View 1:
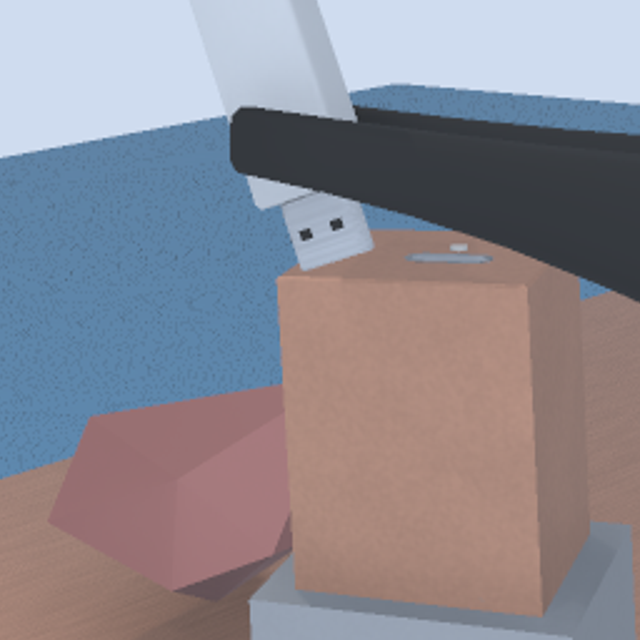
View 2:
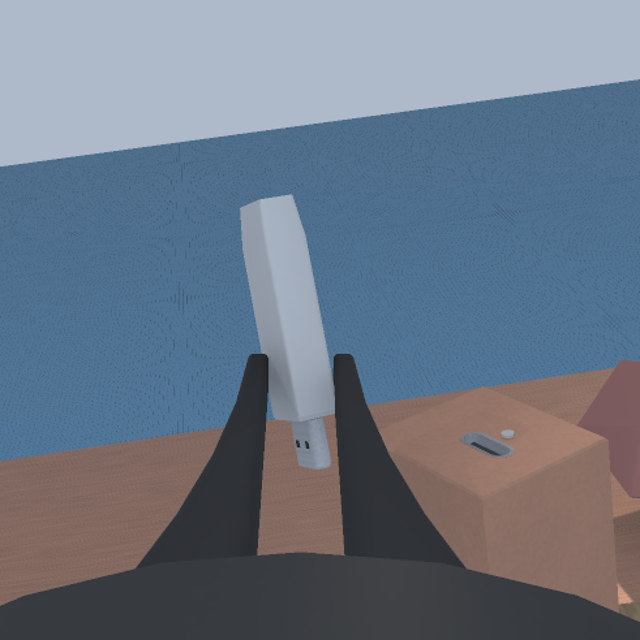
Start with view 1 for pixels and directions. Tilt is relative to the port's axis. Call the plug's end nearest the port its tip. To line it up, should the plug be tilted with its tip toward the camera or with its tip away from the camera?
Tilt it 12° with its tip away from the camera.

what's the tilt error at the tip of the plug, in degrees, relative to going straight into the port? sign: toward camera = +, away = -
+12°

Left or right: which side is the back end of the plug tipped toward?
Left

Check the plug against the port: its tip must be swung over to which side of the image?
Left

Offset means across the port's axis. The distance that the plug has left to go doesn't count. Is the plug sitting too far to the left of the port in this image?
Yes

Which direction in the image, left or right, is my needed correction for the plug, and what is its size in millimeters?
Right, 11 mm

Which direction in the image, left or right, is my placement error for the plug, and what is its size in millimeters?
Left, 11 mm

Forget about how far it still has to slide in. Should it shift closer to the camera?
No

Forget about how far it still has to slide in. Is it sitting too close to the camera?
Yes

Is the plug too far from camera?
No
